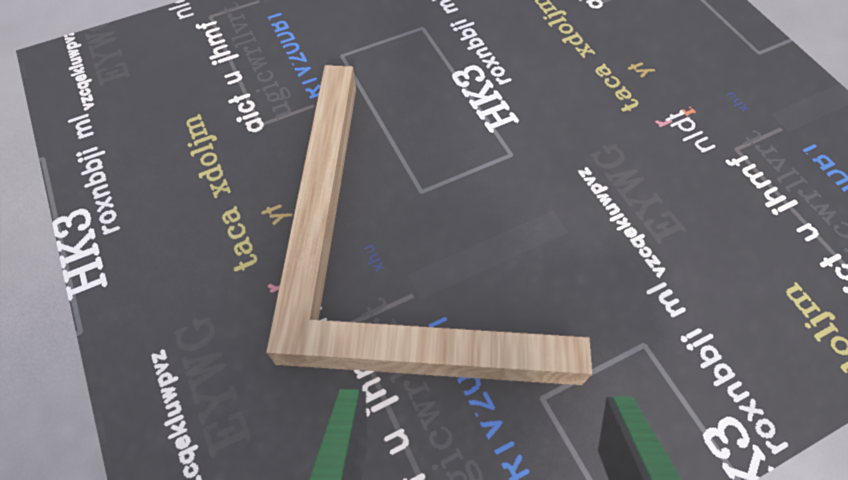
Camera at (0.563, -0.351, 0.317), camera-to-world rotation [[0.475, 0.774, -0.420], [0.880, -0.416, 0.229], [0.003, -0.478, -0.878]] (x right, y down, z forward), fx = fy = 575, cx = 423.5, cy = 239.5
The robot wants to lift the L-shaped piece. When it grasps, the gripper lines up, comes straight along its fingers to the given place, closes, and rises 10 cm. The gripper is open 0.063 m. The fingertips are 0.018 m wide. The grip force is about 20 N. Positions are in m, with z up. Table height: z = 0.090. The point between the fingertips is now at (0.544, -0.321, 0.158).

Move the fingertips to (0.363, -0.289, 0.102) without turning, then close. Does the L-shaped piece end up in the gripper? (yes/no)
yes

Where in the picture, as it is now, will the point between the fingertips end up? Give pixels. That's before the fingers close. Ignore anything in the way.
(340, 84)
